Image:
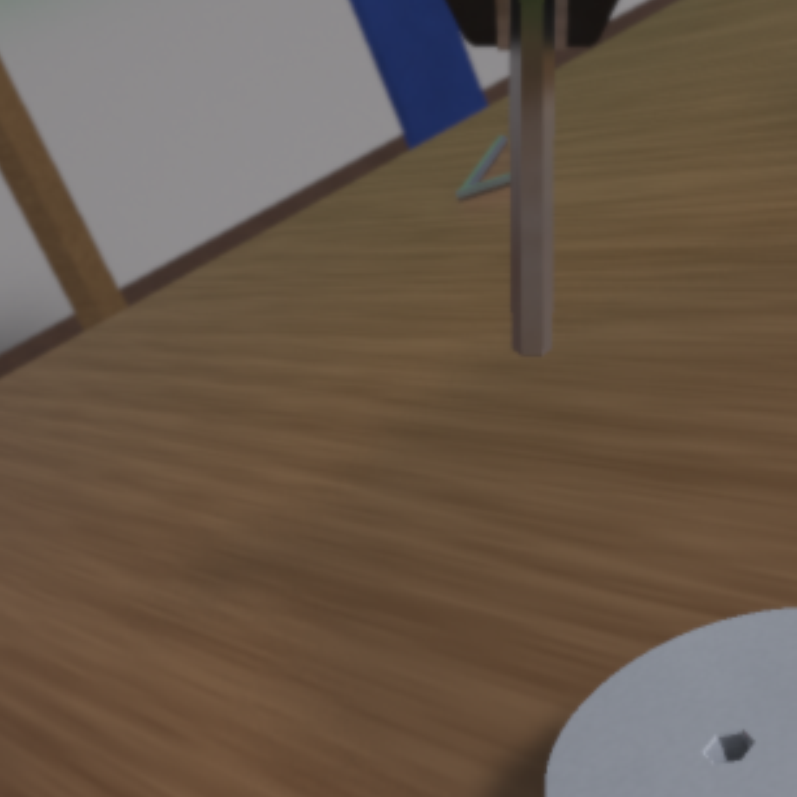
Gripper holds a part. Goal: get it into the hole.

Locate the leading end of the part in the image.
(531, 350)

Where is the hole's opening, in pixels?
(728, 746)

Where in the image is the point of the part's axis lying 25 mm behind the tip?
(531, 11)

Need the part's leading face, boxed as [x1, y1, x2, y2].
[512, 343, 551, 358]

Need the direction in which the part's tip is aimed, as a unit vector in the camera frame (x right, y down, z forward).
[0.00, 0.88, 0.48]

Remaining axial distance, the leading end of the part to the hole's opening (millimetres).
34 mm

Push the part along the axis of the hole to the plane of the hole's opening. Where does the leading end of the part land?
(670, 701)

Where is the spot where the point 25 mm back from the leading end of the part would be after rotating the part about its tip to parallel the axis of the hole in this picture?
(405, 30)

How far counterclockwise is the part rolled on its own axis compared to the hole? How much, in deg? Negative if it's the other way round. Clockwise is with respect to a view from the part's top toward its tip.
+8

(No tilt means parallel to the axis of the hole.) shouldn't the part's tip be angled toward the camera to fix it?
yes

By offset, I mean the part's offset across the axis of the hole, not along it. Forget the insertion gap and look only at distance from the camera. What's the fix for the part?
Move it toward the camera.

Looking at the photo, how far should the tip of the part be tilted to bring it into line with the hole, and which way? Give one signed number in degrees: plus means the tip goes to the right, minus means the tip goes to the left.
20°
